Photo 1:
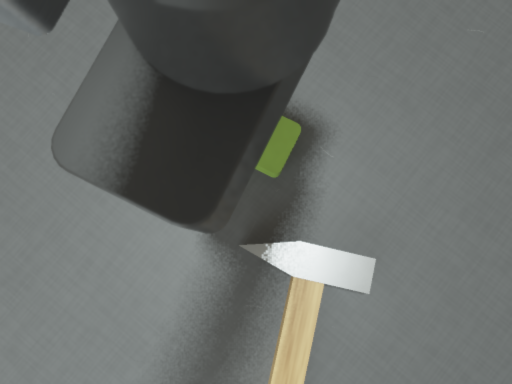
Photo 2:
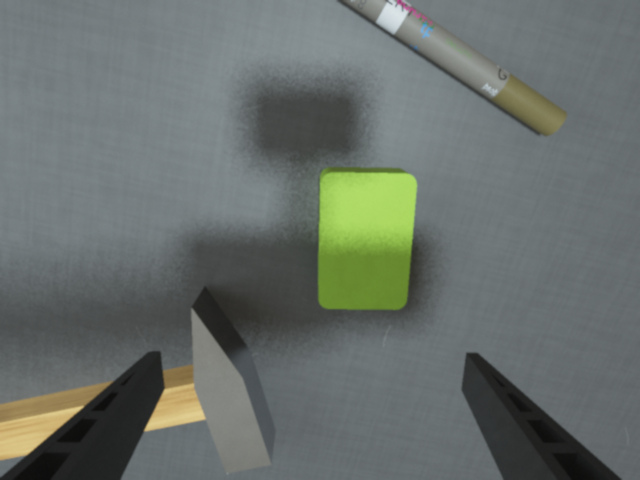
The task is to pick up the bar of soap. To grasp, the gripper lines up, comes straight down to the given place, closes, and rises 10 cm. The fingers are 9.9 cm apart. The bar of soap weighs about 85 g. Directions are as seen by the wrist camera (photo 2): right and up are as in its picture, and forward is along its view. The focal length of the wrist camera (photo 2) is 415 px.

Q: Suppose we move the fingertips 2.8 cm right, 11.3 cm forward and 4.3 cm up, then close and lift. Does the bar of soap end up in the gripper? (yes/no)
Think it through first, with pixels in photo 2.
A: Open fingertips: (281, 239) and (445, 240)
Their height above the table: 1.4 cm
Way in: clear.
The fingers overlap it by 1.0 cm from their tips.
Width at the pads: 5.3 cm
Once gripped, the pads press on it head-on.
Weight: about 85 g
Center of mass: (363, 238), 0.0 cm horizontally from the middle of where it's gripped
The pads can hold that.
Answer: yes

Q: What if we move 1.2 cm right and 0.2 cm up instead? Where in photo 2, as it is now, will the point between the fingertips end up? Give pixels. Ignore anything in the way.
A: (350, 363)

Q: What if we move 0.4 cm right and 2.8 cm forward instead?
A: (326, 349)
